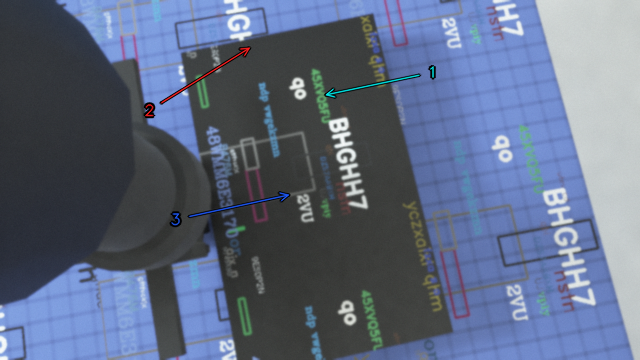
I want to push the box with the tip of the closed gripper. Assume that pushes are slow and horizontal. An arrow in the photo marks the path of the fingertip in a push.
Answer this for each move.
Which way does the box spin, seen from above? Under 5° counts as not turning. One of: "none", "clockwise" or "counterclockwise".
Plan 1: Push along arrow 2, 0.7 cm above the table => clockwise
